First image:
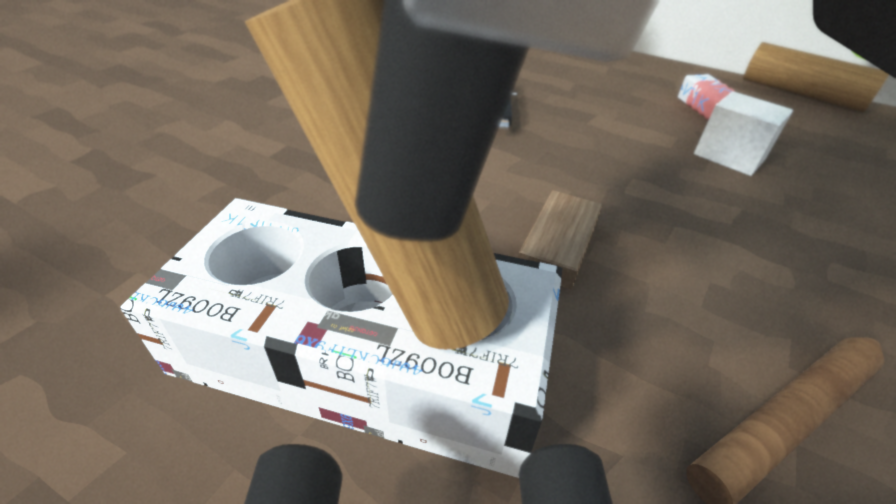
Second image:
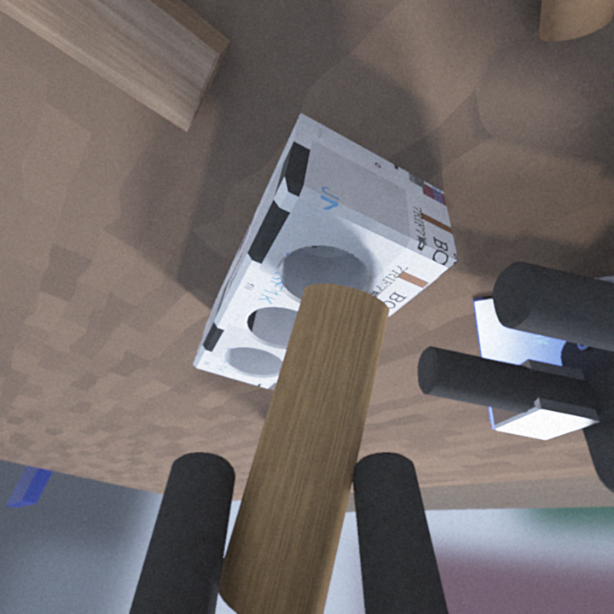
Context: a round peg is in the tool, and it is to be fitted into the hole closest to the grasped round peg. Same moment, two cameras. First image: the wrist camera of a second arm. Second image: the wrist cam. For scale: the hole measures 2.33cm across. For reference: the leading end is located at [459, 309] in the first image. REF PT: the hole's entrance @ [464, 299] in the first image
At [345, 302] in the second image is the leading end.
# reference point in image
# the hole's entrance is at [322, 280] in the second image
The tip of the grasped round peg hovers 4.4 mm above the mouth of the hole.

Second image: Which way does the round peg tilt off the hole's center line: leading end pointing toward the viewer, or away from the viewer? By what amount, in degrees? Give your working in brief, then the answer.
If it were straight, the round peg would be seen about 52° from end-on
It's seen about 71° from end-on
Its rear end leans 71 - 52 = 19° away from the viewer, so its leading end points toward the viewer
So: 19° toward
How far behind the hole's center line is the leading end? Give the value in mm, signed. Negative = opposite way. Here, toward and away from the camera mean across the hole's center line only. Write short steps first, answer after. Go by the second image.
The second image: leading end at [345, 302], hole at [322, 280]
The first image: leading end at [459, 309], hole at [464, 299]
Let g be the gap along the axis, d the offset away from the second image's camera, and s the offset to the right in the second image
s ≈ 6.6 mm
In the second image it looks 5.1 mm out along the axis: 0.75 g + 0.66 d - 0.03 s = 5.1
In the first image it looks -1.1 mm across the axis (right is positive): -0.96 d + 0.28 s = -1.1
Solving: g = 4.4 mm, d = 3.1 mm
So: 3.1
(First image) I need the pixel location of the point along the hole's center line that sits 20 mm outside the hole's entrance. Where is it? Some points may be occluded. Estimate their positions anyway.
[470, 237]
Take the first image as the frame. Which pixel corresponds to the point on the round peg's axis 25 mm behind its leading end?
[419, 220]
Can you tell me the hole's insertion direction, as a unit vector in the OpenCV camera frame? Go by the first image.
[-0.03, 0.74, 0.68]
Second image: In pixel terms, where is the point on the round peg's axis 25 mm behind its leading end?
[321, 397]
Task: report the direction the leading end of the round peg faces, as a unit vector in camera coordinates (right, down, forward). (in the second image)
[0.27, -0.92, 0.28]
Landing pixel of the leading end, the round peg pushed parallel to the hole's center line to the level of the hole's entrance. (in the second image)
[346, 289]
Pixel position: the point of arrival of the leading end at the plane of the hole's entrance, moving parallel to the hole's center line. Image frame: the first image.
[458, 322]
